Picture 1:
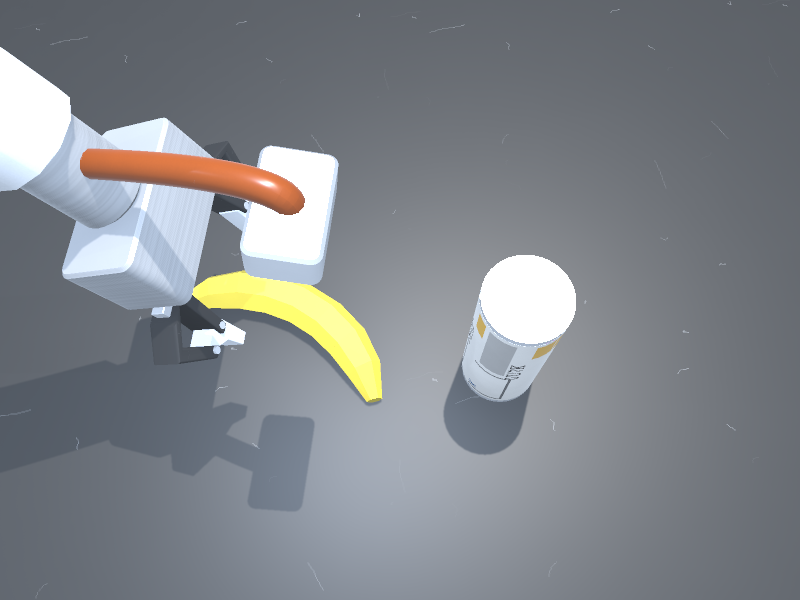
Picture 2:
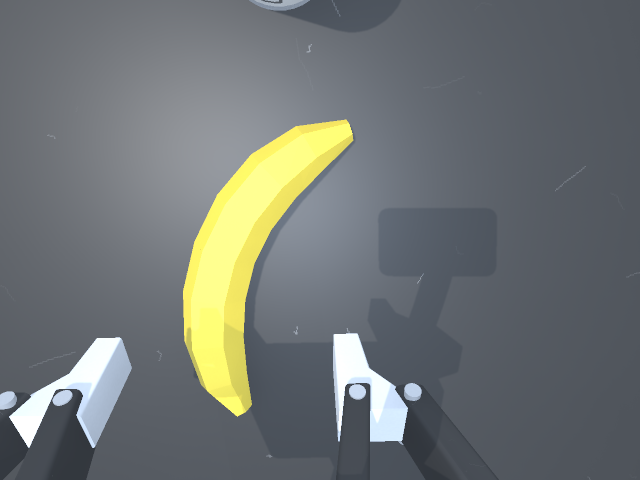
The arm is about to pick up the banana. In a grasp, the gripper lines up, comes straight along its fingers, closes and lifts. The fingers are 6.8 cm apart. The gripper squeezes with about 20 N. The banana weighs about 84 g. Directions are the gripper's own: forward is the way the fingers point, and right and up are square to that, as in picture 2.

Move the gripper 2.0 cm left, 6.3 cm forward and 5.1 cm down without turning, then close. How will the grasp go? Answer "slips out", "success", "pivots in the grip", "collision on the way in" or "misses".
success
